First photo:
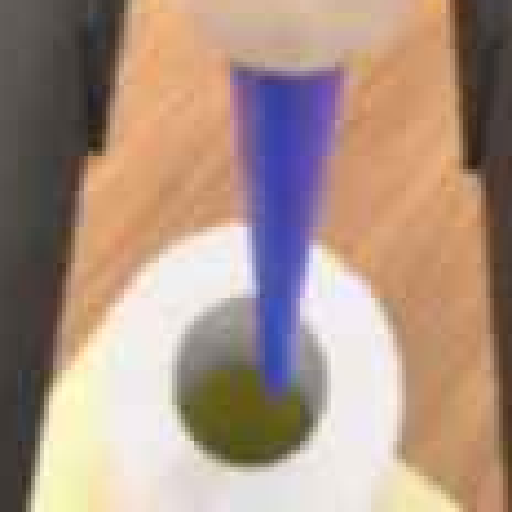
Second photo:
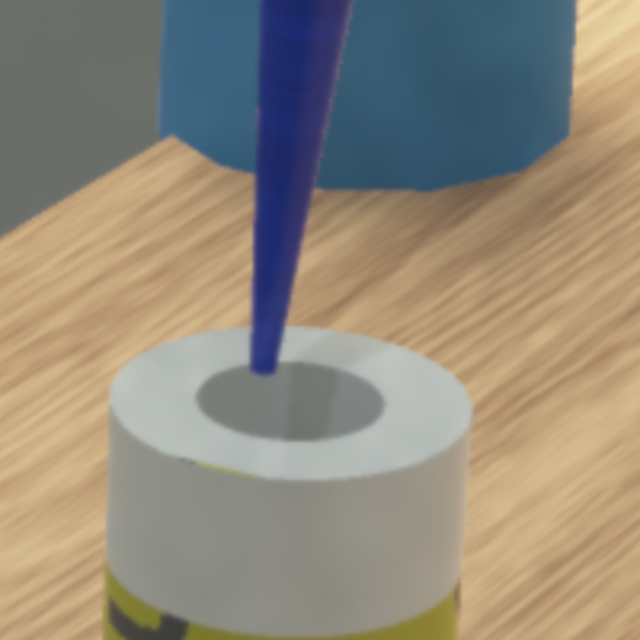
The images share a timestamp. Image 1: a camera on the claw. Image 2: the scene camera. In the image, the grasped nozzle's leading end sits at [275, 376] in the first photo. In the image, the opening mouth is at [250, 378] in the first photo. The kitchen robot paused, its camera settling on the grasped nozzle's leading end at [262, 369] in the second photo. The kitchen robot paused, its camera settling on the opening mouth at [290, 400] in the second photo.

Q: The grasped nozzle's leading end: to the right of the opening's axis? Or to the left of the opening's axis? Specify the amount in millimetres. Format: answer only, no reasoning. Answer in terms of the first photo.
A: Right, 2.0 mm
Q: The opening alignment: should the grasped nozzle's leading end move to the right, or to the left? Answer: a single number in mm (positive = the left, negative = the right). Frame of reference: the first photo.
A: 2.0
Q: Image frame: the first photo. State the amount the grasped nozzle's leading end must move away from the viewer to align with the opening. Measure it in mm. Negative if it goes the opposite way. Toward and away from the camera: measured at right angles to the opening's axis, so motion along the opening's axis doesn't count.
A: 0.5
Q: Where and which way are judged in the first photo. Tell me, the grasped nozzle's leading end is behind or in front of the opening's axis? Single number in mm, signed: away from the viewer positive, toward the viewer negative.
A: -0.5
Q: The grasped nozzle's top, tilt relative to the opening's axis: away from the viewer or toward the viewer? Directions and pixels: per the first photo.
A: Away
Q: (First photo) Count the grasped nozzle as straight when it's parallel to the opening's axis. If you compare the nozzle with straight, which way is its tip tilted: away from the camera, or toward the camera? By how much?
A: Toward the camera, 2 degrees
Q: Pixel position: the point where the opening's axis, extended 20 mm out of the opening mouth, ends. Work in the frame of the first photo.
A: [268, 253]
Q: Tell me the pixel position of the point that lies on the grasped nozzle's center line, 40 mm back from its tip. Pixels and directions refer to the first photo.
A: [287, 71]
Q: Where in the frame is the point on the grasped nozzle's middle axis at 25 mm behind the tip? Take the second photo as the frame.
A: [300, 47]
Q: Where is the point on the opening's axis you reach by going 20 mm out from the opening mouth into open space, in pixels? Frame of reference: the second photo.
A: [302, 140]
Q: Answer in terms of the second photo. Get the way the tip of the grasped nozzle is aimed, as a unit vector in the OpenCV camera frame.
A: [-0.06, 0.89, 0.45]
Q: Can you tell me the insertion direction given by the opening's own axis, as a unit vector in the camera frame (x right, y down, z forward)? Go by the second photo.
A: [0.00, 0.91, 0.42]
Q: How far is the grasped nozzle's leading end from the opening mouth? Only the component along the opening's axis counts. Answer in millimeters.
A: 2.2 mm
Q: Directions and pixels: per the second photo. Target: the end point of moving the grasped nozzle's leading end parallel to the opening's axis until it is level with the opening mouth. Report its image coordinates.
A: [261, 396]
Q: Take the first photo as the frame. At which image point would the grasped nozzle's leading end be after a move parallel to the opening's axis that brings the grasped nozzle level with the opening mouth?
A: [273, 388]
